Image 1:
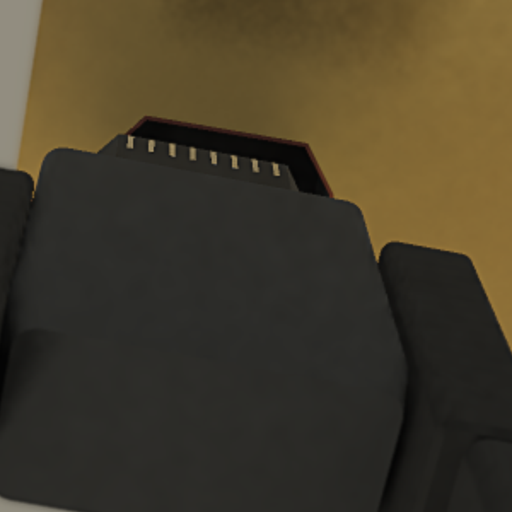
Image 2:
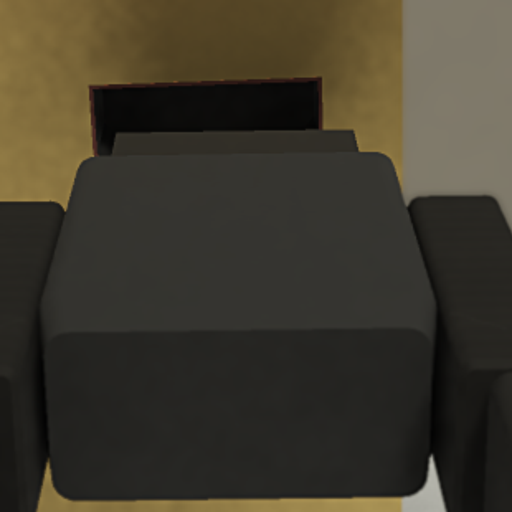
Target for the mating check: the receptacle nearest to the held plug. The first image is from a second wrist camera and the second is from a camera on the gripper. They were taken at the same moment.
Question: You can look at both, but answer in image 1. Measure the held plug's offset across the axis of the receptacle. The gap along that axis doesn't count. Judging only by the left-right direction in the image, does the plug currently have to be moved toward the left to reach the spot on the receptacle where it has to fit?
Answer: No

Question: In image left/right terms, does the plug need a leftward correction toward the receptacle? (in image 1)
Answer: No

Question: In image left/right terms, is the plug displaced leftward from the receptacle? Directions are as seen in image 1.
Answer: Yes

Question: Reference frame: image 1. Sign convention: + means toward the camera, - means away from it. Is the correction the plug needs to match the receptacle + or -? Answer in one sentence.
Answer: The correction is -.

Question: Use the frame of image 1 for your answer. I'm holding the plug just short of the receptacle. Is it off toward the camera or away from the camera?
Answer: It's off toward the camera.

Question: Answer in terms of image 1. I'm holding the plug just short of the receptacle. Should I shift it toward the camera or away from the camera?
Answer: I should shift it away from the camera.
